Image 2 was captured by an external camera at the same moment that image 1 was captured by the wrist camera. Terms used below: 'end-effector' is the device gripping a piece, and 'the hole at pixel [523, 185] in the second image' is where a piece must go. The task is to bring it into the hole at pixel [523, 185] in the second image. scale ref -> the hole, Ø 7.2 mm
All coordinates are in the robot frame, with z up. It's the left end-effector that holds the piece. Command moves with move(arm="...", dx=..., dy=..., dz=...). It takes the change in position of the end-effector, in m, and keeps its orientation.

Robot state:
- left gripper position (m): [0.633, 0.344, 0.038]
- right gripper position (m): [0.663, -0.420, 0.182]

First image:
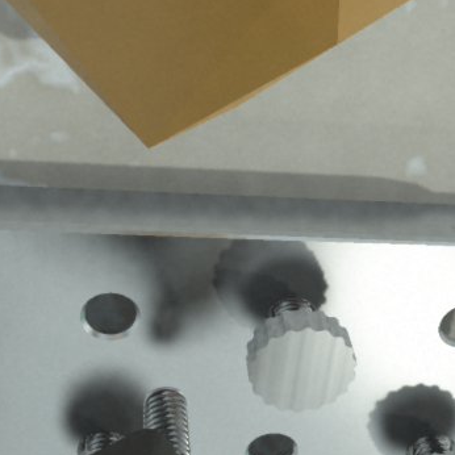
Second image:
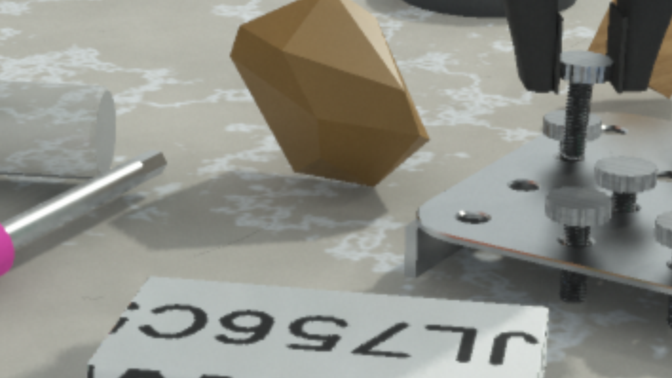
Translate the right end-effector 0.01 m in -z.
move(arm="right", dx=0.000, dy=0.000, dz=-0.010)
